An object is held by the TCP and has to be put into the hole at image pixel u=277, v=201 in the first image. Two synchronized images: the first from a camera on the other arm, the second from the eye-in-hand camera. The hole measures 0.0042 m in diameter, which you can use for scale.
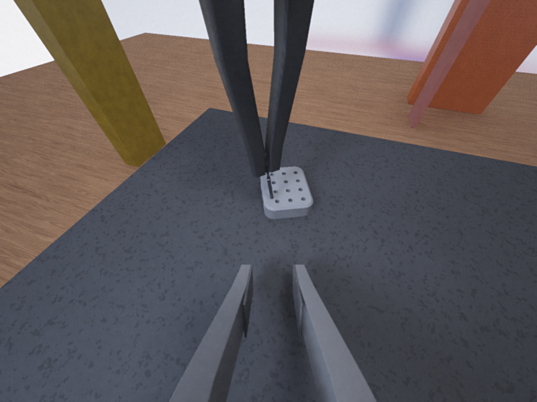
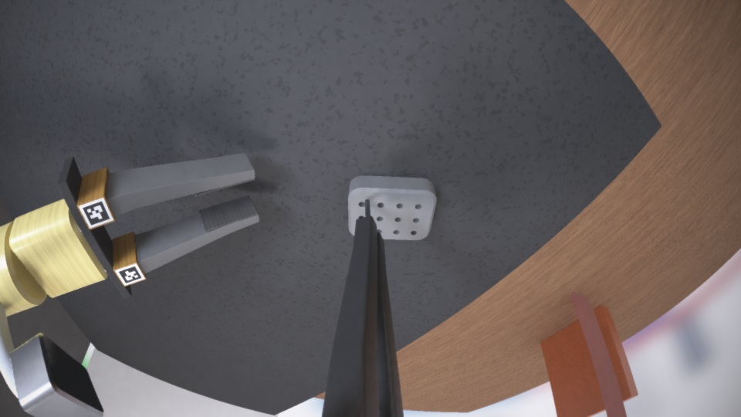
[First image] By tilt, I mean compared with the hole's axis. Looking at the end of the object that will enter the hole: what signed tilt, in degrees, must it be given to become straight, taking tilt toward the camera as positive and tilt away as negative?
-2°
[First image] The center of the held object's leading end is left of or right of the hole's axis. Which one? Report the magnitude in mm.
Left, 4.8 mm
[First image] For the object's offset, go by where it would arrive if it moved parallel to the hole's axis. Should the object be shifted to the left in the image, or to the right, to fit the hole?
It should be shifted to the right.
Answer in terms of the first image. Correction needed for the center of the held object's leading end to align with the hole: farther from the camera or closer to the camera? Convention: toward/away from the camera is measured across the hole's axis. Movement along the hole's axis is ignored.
Closer
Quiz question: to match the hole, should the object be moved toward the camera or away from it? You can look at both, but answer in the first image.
Toward it
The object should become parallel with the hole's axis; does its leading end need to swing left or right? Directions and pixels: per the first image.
Left
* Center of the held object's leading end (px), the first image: (272, 197)
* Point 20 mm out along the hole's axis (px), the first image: (278, 185)
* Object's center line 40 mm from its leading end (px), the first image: (265, 161)
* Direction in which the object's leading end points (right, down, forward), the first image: [0.12, 0.67, 0.73]
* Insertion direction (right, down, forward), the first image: [-0.01, 0.64, 0.77]
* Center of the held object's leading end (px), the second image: (367, 201)
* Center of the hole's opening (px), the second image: (361, 204)
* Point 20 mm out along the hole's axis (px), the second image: (360, 227)
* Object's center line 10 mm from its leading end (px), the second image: (367, 210)
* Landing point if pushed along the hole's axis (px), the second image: (367, 199)
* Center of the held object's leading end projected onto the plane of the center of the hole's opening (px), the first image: (272, 199)
